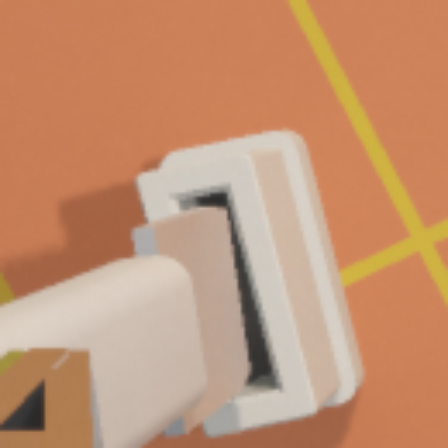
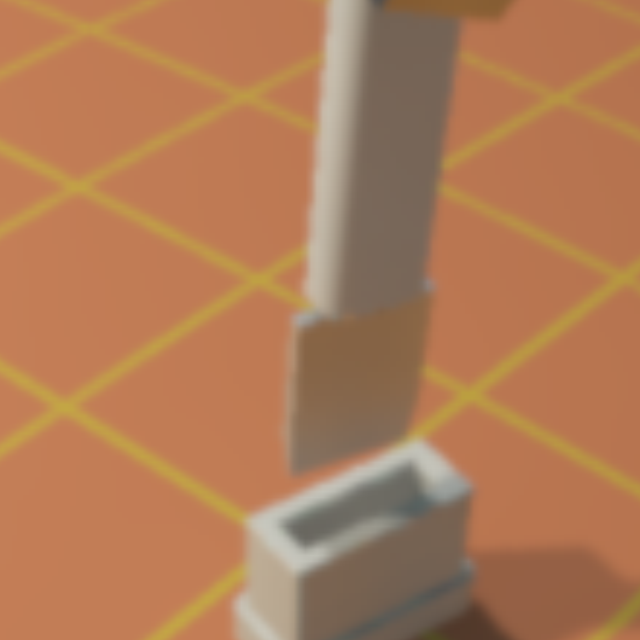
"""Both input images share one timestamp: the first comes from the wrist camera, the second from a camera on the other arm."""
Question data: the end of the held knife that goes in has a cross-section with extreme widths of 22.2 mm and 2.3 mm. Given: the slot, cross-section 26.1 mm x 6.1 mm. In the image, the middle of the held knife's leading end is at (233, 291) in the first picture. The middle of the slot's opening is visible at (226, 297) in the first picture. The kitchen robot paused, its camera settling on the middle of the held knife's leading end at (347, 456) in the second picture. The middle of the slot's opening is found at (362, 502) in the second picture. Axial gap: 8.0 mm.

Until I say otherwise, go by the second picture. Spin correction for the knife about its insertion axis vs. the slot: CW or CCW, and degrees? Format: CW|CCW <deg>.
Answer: CCW 7
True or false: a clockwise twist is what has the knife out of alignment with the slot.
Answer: True
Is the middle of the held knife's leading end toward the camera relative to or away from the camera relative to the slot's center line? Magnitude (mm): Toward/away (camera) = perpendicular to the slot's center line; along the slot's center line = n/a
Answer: 1.7 mm away
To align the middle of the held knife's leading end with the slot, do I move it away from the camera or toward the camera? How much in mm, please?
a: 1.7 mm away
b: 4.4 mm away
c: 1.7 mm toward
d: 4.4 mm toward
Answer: c
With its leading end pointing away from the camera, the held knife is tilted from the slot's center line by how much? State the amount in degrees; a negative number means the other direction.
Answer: 1
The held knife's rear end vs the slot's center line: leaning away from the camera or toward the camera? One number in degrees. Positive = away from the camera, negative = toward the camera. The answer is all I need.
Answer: -1
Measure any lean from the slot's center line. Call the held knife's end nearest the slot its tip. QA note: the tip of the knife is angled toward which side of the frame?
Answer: Left
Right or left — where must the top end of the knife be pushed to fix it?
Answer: It must be pushed to the left.
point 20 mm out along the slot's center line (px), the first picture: (186, 318)
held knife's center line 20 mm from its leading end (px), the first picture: (187, 317)
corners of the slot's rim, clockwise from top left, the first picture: (175, 201), (224, 191), (276, 390), (229, 400)
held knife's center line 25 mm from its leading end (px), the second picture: (361, 330)
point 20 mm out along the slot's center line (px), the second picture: (369, 405)
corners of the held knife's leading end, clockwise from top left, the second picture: (288, 473), (401, 435), (405, 440), (292, 477)
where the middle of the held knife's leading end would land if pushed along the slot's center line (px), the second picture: (345, 494)
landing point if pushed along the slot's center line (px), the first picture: (248, 283)
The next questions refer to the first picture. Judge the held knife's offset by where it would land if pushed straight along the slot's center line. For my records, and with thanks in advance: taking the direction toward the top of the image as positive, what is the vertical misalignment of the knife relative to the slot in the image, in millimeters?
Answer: +1.7 mm
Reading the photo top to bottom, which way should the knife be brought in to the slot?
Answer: Toward the bottom
